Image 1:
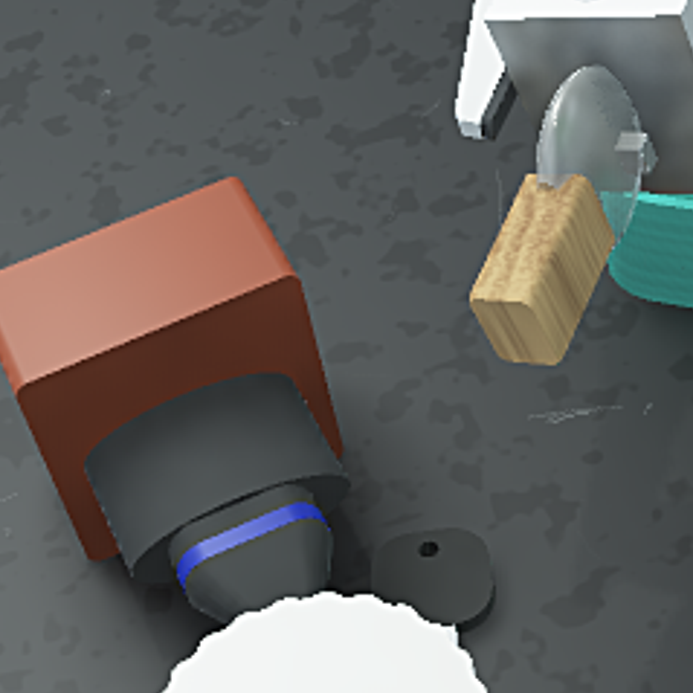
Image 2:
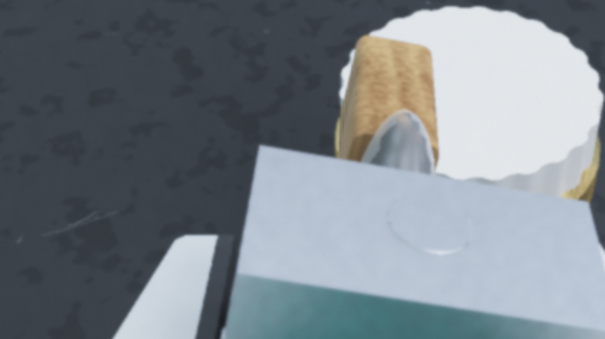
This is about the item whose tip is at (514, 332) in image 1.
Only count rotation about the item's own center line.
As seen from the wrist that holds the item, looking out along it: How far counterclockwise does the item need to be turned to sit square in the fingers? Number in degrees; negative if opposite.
12
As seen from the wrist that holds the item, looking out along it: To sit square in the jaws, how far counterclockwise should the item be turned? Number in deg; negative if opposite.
12
